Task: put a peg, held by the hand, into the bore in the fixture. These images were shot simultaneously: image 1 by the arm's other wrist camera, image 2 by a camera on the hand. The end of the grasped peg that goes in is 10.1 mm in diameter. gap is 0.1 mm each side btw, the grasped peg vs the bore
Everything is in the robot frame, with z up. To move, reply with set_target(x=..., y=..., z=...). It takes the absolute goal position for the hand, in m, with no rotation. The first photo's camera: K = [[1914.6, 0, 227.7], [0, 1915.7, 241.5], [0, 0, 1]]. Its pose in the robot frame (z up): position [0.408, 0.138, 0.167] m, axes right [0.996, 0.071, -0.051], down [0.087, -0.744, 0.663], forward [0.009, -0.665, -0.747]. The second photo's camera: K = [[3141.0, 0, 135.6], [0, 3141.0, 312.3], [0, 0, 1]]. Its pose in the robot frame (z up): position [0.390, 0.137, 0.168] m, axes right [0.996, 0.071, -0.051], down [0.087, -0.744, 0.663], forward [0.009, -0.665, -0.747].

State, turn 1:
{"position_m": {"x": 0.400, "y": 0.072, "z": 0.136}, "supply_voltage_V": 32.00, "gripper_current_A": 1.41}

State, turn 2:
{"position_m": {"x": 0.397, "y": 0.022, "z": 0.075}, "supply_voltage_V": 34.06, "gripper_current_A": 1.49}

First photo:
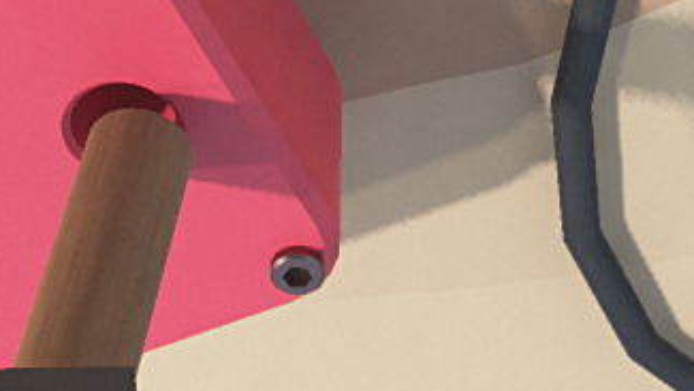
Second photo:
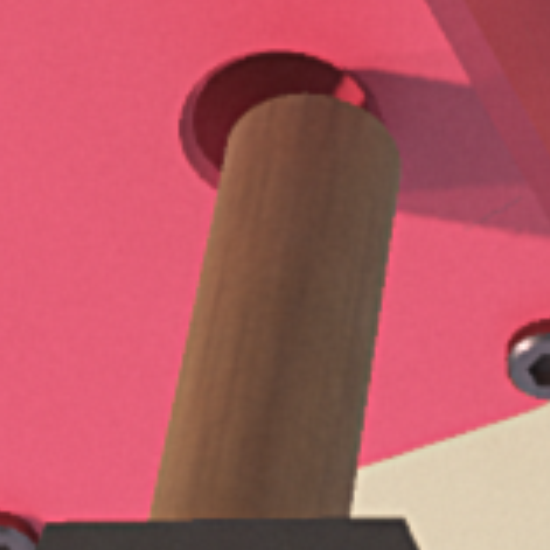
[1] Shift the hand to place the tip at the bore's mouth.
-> set_target(x=0.395, y=0.022, z=0.073)

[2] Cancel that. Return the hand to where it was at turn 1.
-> set_target(x=0.400, y=0.072, z=0.136)

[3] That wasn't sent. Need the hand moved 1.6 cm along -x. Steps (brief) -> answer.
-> Now at {"x": 0.397, "y": 0.022, "z": 0.075}
Move by {"x": -0.016, "y": 0.000, "z": 0.000}
x: 0.397 - 0.016 = 0.381
y: 0.022 + 0.000 = 0.022
z: 0.075 + 0.000 = 0.075
Answer: set_target(x=0.381, y=0.022, z=0.075)
